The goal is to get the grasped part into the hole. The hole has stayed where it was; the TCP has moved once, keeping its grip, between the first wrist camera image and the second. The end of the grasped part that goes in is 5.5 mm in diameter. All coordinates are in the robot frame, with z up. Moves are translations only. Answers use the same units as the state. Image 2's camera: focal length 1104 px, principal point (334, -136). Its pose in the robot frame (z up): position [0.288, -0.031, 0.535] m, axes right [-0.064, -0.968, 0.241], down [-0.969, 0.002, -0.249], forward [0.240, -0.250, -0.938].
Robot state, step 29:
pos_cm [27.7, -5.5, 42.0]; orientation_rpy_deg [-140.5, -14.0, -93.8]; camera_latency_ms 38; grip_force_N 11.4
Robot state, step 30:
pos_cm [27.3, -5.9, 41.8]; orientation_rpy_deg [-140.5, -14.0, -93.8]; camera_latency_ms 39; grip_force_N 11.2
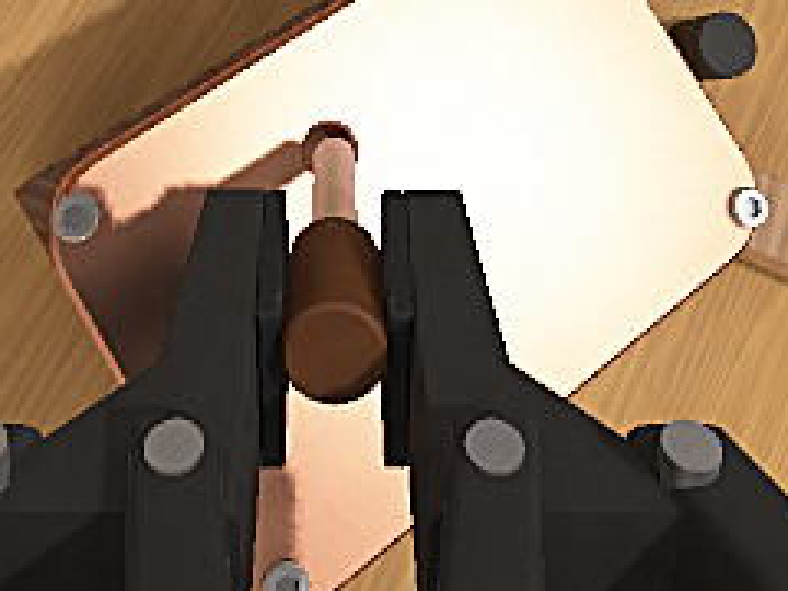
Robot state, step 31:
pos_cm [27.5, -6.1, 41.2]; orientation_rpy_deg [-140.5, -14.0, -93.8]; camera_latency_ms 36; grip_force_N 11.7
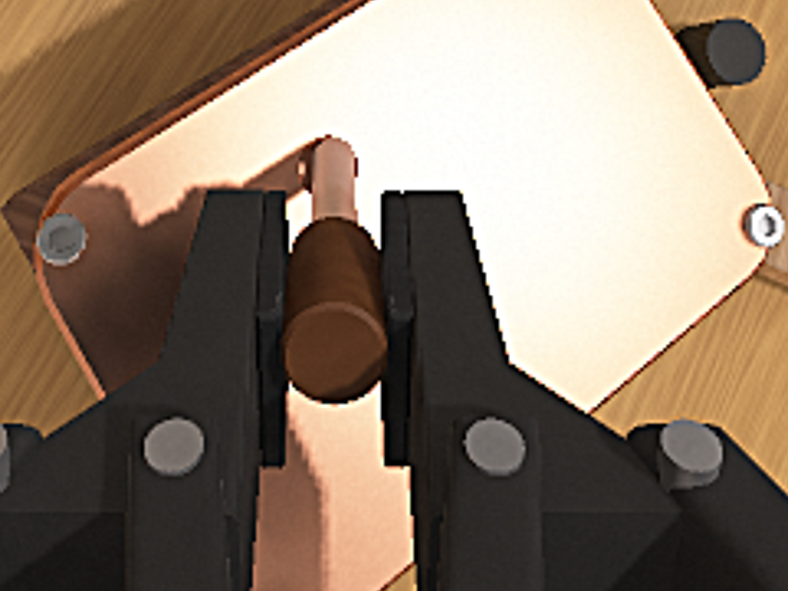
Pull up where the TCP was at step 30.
[27.3, -5.9, 41.8]
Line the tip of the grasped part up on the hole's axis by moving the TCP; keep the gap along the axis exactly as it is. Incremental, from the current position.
[-0.1, 0.0, 0.0]
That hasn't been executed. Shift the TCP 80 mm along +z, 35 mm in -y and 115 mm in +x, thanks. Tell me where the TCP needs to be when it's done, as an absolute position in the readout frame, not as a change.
[39.0, -9.6, 49.2]
